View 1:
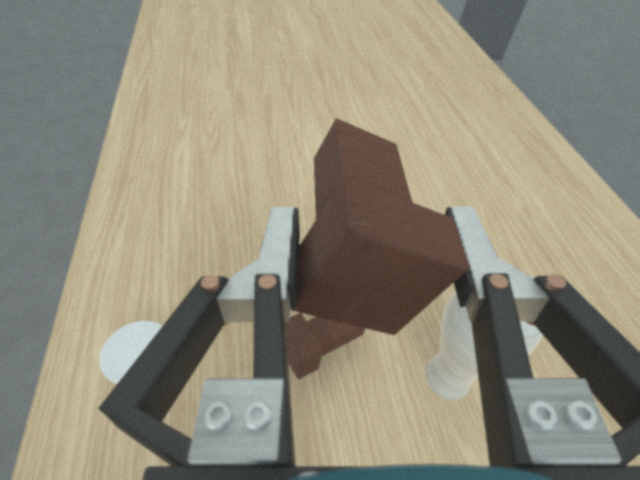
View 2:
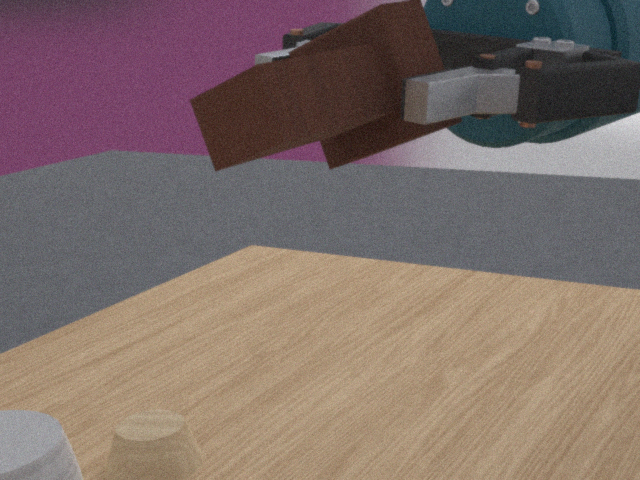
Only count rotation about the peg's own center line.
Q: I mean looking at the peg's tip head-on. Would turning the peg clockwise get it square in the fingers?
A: Yes
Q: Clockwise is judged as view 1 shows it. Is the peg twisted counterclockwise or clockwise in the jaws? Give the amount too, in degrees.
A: 27° clockwise
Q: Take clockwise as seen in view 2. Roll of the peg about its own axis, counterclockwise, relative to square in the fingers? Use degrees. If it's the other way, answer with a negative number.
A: 27
